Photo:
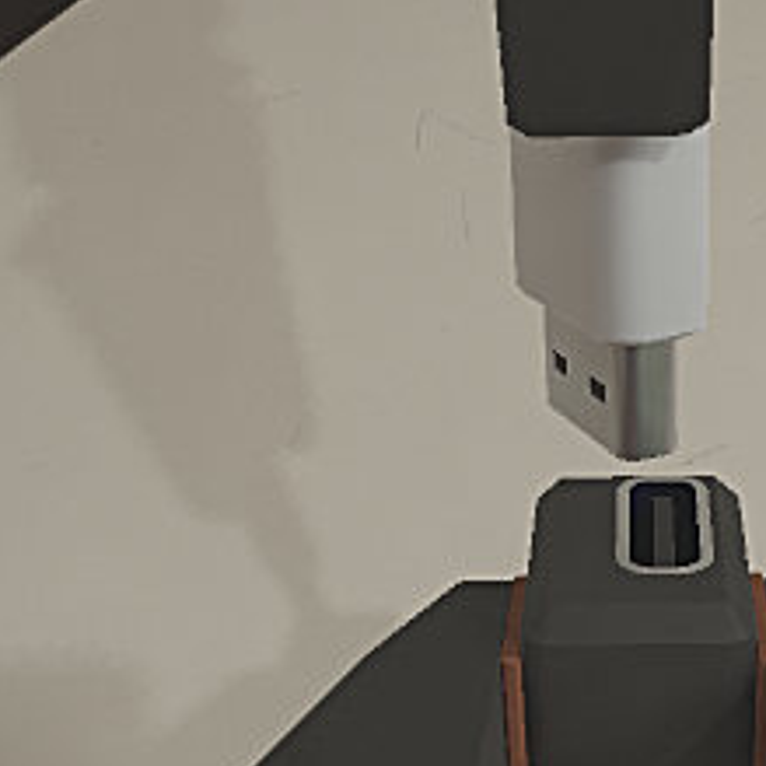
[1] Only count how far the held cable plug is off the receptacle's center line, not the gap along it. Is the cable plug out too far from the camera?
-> Yes
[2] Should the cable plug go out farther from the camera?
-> No
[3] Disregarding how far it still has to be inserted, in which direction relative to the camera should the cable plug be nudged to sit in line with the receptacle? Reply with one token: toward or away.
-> toward
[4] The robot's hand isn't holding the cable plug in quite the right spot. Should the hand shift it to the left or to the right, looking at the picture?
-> It should shift it to the right.
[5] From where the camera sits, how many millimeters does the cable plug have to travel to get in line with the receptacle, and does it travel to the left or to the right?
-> 4.7 mm, to the right
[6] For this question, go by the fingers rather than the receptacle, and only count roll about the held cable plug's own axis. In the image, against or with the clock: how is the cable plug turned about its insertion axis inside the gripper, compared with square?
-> against the clock
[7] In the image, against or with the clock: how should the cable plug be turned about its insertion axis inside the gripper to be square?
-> with the clock
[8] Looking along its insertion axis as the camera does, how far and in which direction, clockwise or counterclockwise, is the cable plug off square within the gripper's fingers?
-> It's 27° counterclockwise off square in the fingers.
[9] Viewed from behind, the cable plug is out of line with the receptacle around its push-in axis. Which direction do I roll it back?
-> Clockwise
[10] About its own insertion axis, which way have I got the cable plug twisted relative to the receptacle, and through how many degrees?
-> Counterclockwise, through 27 degrees.
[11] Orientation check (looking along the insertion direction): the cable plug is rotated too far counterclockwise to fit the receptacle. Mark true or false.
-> True
